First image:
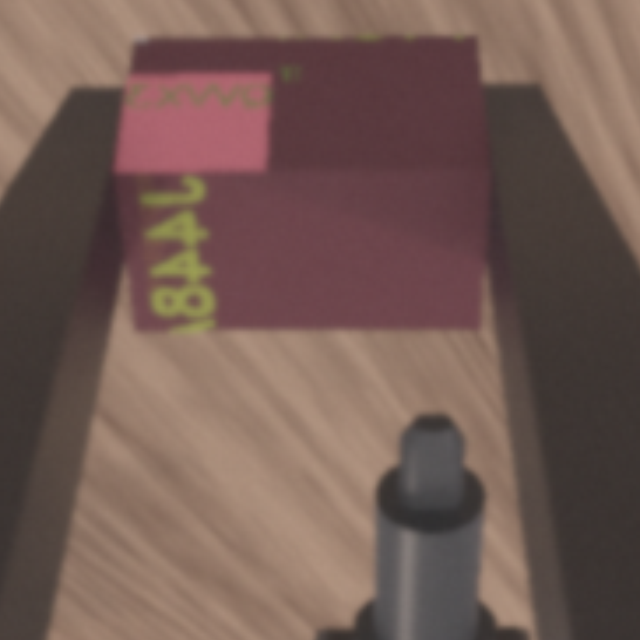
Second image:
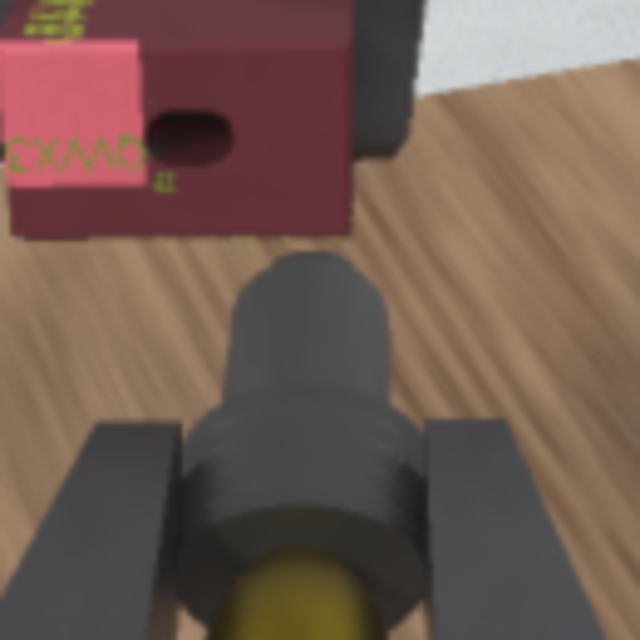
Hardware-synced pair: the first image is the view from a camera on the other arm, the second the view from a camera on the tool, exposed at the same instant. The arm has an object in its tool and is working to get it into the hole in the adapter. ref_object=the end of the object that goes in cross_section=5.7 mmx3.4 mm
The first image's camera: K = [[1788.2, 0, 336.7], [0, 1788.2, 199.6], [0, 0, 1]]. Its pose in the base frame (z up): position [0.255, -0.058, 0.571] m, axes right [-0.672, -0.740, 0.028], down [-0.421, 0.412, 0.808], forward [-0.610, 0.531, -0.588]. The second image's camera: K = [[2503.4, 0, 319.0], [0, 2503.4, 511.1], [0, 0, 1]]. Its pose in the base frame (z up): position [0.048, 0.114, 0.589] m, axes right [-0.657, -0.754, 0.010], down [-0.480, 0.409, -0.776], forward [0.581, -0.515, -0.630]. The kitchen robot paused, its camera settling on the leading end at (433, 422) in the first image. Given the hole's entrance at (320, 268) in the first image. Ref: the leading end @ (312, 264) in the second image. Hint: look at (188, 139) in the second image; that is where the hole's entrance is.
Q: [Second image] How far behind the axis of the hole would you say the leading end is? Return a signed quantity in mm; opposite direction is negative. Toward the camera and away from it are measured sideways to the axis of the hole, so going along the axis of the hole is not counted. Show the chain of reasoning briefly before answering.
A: The second image: leading end at (312, 264), hole at (188, 139)
The first image: leading end at (433, 422), hole at (320, 268)
Let g be the gap along the axis, d the offset away from the second image's camera, and s the offset to the right in the second image
s ≈ 9.3 mm
In the second image it looks 6.4 mm out along the axis: 0.33 g + 0.94 d - 0.07 s = 6.4
In the first image it looks 13.1 mm out along the axis: 0.72 g - 0.69 d - 0.07 s = 13.1
Solving: g = 19.7 mm, d = 0.6 mm
=> 0.6

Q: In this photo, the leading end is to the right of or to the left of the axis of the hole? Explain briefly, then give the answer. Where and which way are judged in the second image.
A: Leading end at (312, 264), hole at (188, 139)
Gap along the axis ≈ 19.9 mm
Pushed straight in, it lands at (316, 163)
Its miss has a component of 129.6 px to the right
Scale that way ≈ 13.9 px/mm
Offset = 129.6 / 13.9 = 9.3 mm
=> Right
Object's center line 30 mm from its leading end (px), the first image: (425, 630)
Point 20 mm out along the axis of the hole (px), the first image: (324, 440)
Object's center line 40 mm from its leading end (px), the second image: (300, 554)
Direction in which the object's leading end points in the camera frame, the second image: [0.01, -0.46, 0.89]
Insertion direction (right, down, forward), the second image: [0.01, -0.46, 0.89]
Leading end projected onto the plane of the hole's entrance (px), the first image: (440, 250)

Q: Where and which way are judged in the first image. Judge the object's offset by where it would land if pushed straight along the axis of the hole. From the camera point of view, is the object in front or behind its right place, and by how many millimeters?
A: Behind, 2.1 mm
